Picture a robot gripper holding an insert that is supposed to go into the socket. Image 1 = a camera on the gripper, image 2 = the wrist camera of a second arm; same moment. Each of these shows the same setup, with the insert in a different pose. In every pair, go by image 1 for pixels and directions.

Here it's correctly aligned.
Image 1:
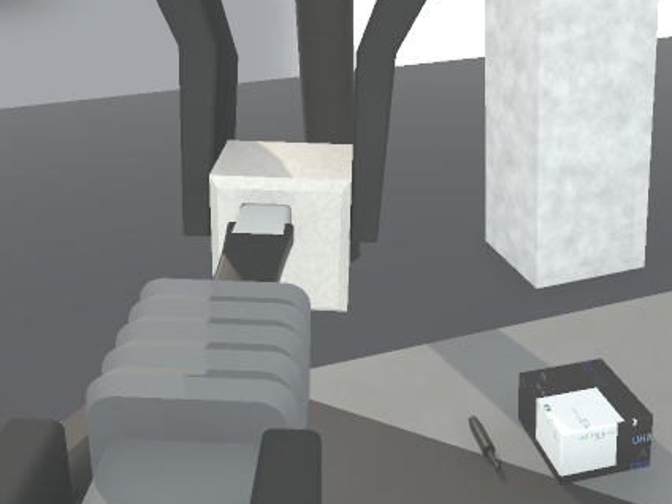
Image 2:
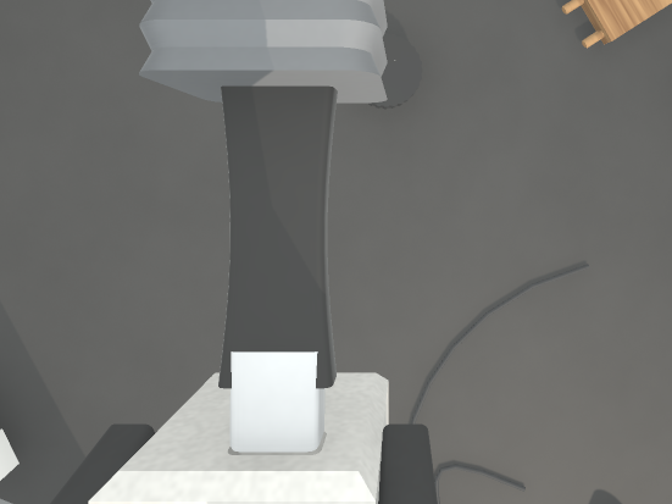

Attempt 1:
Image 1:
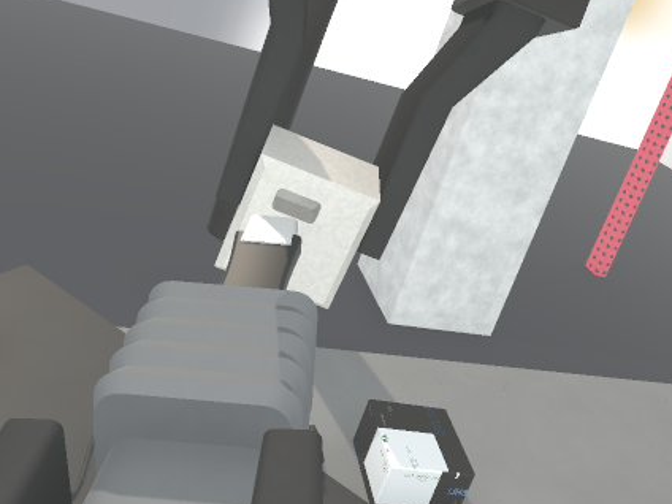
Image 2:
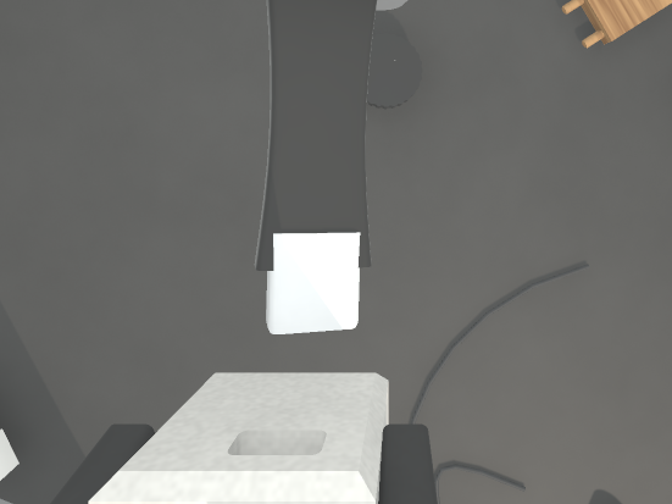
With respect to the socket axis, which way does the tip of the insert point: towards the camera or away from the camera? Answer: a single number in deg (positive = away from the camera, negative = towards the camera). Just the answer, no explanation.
1

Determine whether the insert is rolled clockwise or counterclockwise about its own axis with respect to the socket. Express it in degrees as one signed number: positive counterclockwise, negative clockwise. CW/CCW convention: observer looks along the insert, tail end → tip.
19

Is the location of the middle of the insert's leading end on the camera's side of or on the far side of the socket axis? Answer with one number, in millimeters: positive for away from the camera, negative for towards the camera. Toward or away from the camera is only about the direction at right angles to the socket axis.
-0.8
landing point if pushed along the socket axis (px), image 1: x=281, y=198
